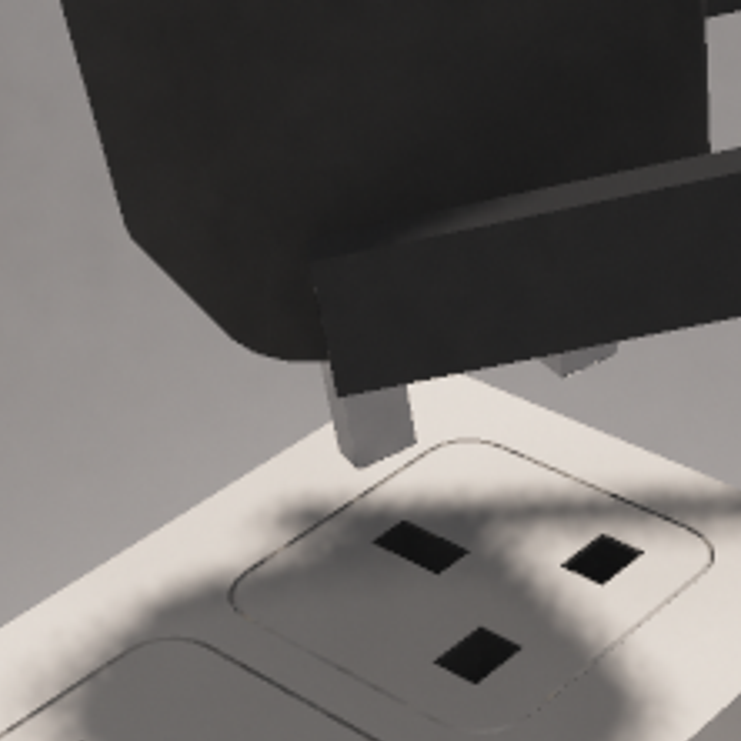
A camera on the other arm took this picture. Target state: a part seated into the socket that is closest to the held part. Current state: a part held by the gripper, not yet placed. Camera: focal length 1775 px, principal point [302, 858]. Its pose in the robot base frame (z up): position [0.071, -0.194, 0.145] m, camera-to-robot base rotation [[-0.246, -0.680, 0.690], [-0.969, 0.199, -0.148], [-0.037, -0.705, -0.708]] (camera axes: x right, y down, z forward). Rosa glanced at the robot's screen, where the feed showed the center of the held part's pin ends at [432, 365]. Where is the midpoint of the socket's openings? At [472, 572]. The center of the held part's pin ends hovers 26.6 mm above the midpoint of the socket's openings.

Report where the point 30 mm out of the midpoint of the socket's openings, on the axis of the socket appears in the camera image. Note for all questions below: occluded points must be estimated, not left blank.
[482, 322]

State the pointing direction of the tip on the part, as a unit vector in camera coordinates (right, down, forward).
[0.20, 0.68, 0.71]

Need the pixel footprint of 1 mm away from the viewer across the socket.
5.4

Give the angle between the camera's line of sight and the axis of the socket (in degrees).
54.0°

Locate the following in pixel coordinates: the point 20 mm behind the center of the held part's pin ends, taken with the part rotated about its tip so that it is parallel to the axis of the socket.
[436, 166]

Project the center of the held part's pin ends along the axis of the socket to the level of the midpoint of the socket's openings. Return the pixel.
[428, 584]

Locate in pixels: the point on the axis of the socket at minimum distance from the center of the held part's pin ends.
[481, 352]

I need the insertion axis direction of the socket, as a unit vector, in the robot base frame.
[0.00, 0.00, -1.00]

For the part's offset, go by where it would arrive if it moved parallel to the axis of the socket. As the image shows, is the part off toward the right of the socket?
No

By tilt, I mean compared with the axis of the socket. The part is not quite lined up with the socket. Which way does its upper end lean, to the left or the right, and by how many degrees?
To the left, 9.1°

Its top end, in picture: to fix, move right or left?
right

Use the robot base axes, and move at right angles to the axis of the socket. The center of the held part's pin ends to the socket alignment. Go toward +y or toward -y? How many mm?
-y, 5.3 mm

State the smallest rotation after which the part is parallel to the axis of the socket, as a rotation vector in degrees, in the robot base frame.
[9, -1, 0]

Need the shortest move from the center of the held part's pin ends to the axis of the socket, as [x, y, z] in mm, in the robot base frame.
[0.8, -5.3, 0.0]

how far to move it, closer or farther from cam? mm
farther, 2.4 mm

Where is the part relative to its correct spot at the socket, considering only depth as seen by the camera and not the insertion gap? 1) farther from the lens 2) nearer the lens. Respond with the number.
2

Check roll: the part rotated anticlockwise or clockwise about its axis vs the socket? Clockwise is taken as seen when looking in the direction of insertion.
Clockwise

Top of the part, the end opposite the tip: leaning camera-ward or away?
Camera-ward

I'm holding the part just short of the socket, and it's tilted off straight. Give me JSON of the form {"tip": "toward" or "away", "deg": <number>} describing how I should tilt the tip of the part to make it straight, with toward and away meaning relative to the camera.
{"tip": "toward", "deg": 2.1}

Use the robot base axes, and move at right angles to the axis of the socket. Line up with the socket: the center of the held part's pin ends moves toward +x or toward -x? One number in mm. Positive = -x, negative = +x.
-0.8
